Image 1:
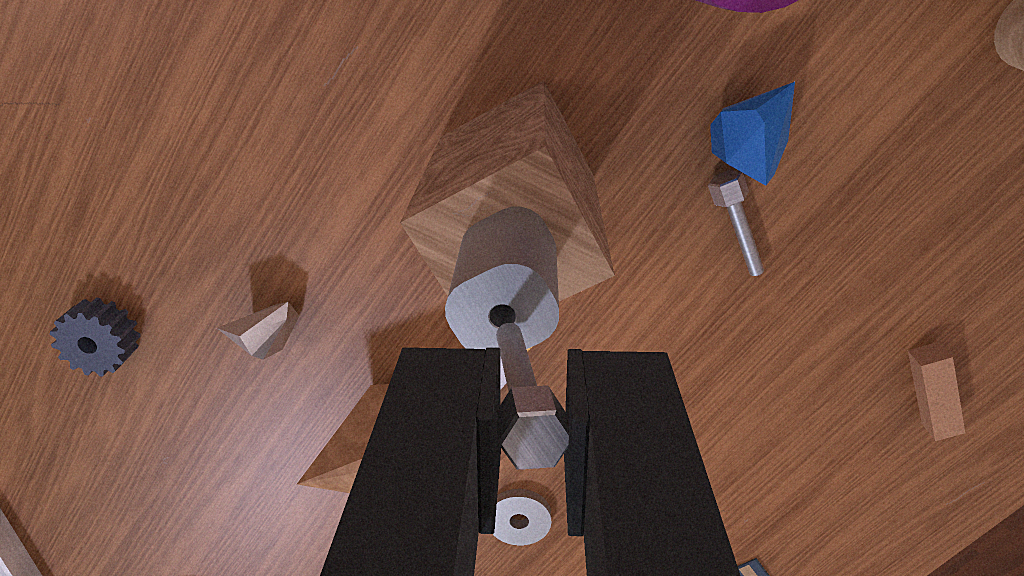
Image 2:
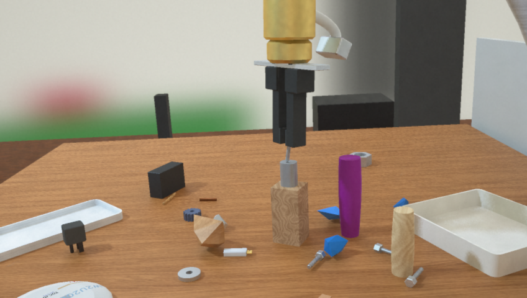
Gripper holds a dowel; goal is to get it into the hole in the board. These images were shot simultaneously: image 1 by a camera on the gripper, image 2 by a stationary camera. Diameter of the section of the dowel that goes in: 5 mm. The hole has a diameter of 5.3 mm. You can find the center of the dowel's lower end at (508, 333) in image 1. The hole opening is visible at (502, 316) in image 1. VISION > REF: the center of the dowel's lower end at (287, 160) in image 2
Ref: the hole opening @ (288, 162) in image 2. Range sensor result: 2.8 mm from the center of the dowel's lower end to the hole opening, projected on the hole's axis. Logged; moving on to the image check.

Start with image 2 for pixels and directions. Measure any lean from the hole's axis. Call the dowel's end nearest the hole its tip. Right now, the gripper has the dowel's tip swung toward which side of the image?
Left
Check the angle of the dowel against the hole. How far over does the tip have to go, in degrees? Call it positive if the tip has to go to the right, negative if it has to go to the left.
+8°
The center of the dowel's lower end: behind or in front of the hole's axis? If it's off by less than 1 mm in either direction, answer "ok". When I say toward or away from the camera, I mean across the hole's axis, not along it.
in front
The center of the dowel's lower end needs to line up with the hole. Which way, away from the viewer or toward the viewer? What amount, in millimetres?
2.4 mm away
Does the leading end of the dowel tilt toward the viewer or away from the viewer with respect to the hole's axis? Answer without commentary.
away
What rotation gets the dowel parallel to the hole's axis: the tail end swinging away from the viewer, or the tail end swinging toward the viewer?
away
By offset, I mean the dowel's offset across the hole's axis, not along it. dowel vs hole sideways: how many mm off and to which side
0.9 mm, left
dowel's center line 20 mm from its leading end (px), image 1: (521, 383)
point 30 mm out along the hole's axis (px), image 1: (494, 404)
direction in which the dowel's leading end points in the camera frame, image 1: [-0.12, -0.38, 0.92]
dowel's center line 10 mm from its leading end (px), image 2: (288, 153)
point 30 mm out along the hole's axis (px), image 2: (287, 140)
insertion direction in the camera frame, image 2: [0.05, 0.96, 0.26]
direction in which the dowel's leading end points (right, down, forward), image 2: [-0.10, 0.94, 0.34]
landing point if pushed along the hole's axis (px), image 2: (287, 162)
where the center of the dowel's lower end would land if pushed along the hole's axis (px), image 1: (509, 326)
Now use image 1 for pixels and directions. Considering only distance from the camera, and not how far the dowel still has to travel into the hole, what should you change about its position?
Move it closer to the camera
